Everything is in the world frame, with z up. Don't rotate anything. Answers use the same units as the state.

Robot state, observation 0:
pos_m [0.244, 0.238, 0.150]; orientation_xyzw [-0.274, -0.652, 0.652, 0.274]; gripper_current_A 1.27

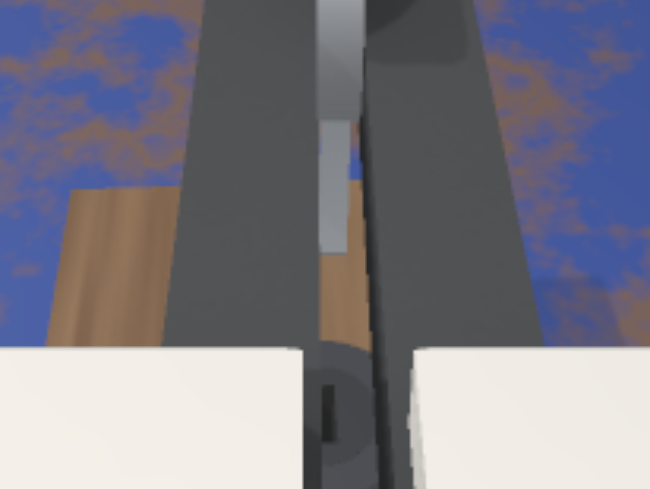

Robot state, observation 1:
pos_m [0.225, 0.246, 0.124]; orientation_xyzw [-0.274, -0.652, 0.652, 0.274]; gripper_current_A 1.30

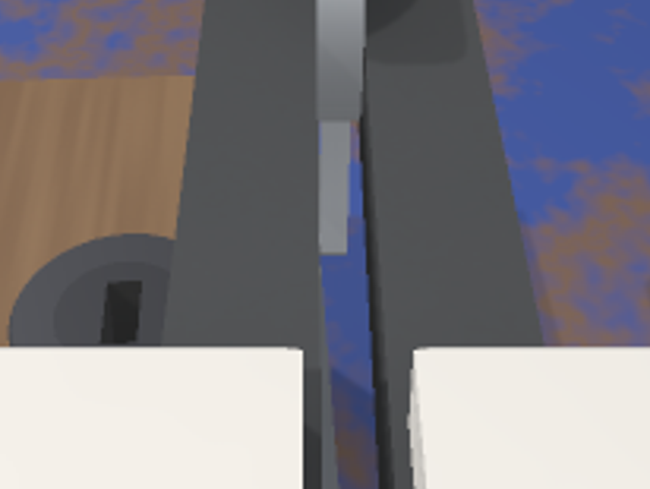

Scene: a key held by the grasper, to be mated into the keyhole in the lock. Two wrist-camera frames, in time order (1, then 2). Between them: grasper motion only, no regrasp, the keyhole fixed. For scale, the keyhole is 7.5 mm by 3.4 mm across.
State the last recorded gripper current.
1.30 A

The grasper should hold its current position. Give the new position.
[0.225, 0.246, 0.124]
